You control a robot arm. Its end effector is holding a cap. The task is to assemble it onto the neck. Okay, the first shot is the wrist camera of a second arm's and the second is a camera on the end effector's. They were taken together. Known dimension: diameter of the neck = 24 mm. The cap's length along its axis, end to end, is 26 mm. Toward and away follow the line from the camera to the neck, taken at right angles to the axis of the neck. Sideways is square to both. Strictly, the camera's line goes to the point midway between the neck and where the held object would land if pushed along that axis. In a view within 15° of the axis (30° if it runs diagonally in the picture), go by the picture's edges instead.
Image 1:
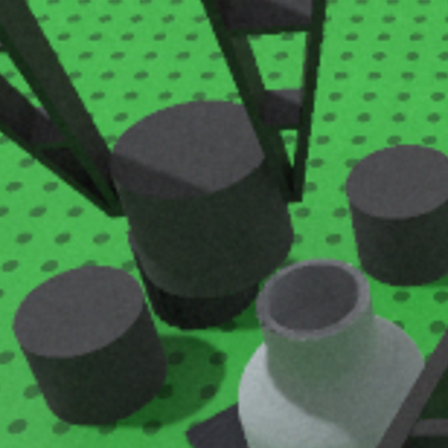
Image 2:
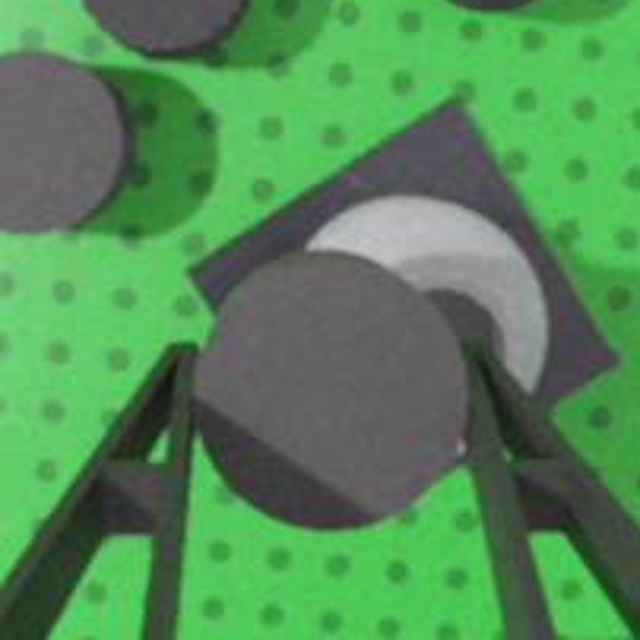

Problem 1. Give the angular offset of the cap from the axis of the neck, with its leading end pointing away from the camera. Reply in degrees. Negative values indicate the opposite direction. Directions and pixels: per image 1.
-1
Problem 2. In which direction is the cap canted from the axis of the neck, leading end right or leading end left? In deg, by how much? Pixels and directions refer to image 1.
0 deg
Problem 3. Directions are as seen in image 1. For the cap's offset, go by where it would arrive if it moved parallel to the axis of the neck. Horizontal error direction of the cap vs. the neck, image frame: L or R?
L
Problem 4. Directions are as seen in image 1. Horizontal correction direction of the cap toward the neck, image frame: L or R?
R
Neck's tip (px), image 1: (312, 296)
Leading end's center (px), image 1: (219, 246)
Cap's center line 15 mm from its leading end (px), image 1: (203, 191)
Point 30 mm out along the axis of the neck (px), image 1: (289, 192)
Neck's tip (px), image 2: (438, 358)
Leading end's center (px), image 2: (323, 366)
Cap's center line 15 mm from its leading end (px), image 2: (327, 383)
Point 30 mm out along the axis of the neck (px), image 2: (466, 394)
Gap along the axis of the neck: 15.9 mm
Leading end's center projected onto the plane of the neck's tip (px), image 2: (319, 350)
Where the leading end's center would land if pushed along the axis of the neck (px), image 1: (234, 299)
